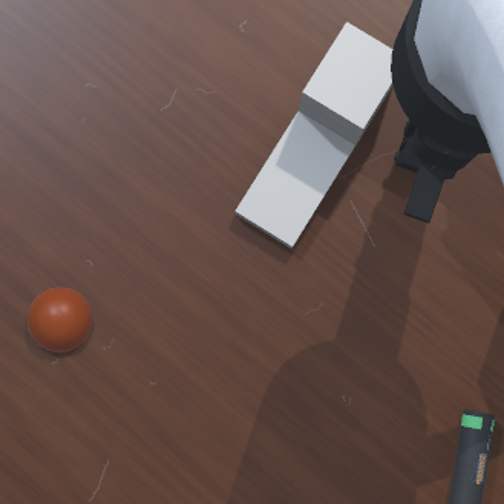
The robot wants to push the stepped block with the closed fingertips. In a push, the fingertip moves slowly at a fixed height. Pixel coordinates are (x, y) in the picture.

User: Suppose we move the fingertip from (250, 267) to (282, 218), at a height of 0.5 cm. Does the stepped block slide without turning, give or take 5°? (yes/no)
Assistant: yes
